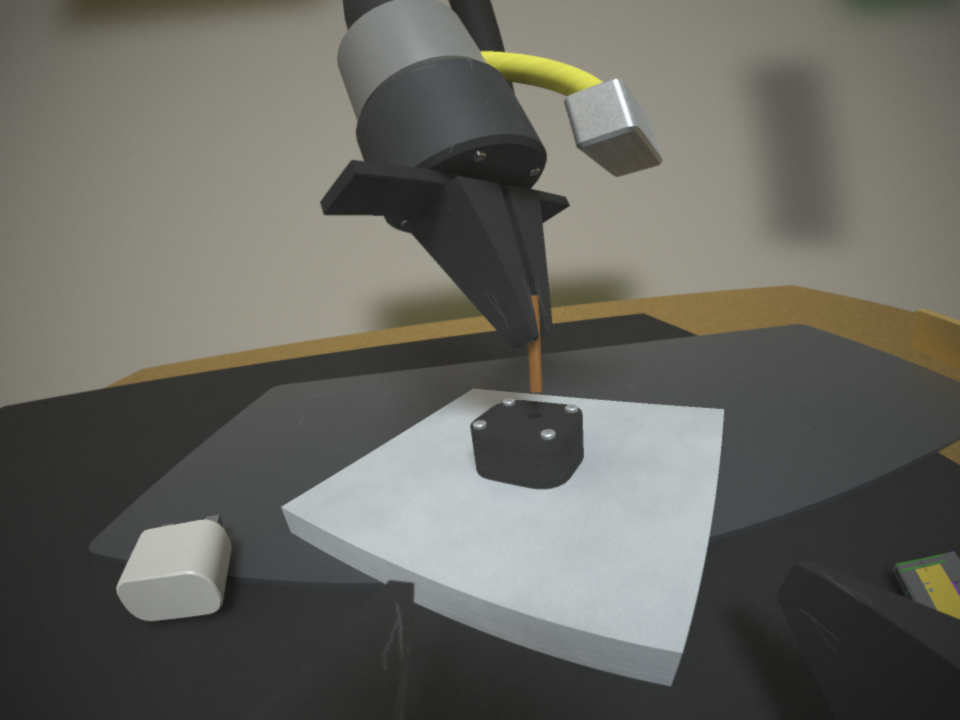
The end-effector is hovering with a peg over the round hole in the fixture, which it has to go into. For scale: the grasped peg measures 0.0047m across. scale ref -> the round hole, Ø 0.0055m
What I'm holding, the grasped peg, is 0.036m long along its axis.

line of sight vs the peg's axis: 73.7°
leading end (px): (536, 390)
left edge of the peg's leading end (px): (529, 391)
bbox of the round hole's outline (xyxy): [526, 412, 540, 418]
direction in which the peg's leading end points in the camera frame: [0.07, 0.98, 0.20]

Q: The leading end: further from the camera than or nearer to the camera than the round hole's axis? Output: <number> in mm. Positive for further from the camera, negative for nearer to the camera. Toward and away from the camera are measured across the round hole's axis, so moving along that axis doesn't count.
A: 2
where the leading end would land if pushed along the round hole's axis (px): (537, 413)
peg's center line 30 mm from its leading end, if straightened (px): (529, 312)

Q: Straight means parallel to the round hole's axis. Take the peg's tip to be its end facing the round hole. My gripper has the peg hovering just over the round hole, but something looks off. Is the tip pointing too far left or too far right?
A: Too far left.

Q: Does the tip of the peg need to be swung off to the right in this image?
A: Yes.

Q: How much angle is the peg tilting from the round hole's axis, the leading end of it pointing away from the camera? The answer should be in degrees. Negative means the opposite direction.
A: -3.9

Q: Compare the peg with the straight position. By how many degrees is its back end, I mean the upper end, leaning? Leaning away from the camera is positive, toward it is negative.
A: +3.9°

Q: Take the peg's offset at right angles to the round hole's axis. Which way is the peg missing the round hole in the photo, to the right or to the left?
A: It's missing it to the right.

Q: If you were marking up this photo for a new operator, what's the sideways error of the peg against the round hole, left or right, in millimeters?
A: Right, 2 mm
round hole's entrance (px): (533, 415)
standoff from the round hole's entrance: 9 mm
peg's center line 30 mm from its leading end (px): (532, 311)
